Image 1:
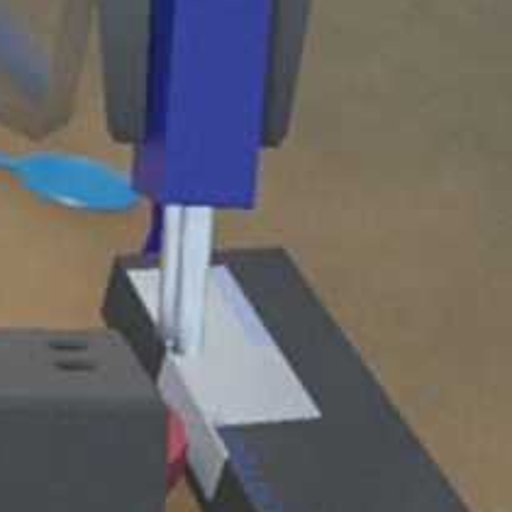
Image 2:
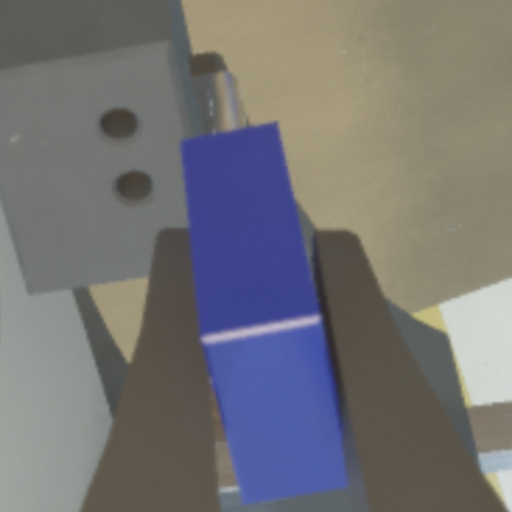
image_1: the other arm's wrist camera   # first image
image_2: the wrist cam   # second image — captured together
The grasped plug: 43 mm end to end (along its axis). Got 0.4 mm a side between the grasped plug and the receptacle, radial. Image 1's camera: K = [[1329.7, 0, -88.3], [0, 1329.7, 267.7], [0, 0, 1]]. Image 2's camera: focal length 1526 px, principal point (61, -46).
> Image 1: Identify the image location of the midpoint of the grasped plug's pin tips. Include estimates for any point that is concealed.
(178, 345)
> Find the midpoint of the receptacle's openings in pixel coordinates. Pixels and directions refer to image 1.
(71, 354)
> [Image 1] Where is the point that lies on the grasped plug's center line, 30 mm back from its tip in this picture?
(199, 54)
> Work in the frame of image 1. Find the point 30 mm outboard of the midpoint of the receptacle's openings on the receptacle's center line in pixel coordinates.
(83, 57)
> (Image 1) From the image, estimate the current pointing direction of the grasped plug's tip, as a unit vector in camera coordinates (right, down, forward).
[-0.04, 0.99, 0.13]
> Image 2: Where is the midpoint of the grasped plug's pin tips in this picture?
(231, 118)
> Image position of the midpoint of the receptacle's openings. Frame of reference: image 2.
(127, 157)
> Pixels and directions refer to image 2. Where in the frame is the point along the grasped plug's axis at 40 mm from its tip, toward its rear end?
(276, 389)
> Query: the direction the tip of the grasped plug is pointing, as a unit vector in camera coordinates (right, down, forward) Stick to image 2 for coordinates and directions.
[0.01, -0.43, 0.90]
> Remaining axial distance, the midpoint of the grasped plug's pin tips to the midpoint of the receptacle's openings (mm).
0.4 mm
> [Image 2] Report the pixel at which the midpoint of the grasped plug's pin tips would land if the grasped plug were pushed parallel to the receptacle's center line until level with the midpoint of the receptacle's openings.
(230, 116)
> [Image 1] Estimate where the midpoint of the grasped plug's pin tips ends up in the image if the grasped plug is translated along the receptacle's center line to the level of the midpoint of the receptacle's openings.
(178, 349)
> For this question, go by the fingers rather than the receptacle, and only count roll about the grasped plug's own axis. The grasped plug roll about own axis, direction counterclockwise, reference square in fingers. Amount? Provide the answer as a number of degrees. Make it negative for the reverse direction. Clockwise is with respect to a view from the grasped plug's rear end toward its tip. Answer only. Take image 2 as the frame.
13
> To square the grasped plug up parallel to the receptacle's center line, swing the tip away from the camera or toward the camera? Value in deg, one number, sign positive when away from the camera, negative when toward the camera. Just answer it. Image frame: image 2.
-3
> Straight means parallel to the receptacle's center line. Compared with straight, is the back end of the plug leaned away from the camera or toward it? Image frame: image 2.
Toward the camera
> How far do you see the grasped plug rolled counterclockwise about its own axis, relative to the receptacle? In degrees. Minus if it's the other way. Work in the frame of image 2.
1
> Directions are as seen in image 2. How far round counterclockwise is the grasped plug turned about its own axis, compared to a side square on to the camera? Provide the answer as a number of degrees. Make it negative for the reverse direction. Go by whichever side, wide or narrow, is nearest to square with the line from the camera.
3
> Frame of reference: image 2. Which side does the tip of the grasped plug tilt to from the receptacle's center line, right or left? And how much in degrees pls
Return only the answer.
Left, 1°
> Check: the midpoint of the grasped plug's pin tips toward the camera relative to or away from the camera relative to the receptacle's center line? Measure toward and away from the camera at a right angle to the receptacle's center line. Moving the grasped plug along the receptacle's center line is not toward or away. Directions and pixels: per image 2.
Toward
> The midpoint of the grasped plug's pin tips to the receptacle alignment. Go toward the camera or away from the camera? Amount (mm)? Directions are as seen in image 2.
Away, 4.4 mm
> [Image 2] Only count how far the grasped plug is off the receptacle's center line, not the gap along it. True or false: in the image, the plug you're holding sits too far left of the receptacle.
False
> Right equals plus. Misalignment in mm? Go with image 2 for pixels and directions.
10.9 mm
